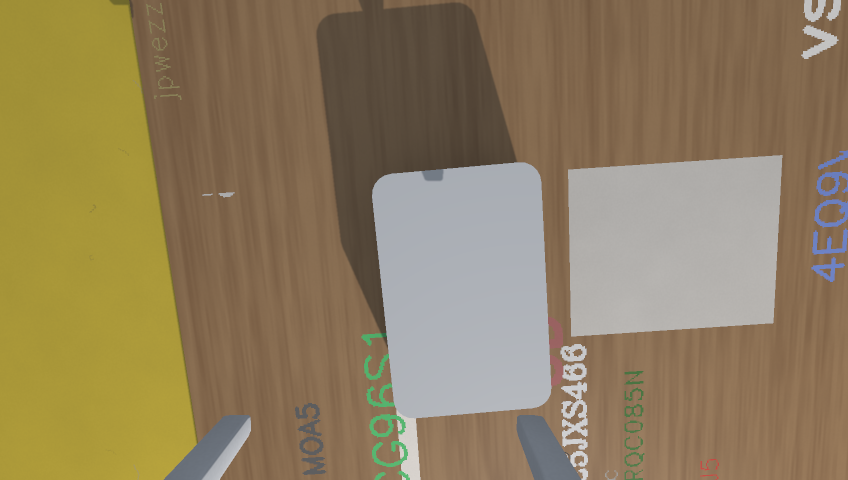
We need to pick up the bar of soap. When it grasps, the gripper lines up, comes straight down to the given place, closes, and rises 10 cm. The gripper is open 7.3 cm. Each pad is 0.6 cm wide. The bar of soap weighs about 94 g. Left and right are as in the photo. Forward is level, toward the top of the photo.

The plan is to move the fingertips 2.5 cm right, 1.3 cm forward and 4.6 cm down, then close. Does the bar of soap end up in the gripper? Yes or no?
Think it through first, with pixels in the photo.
Open fingertips: (365, 321) and (556, 321)
Their height above the table: 0.8 cm
Way in: clear.
The fingers overlap it by 1.7 cm from their tips.
Width at the pads: 5.5 cm
Once gripped, the pads press on it about 5° from head-on.
Weight: about 94 g
Center of mass: (461, 286), 1.5 cm horizontally from the middle of where it's gripped
The pads can hold that.
Answer: Yes
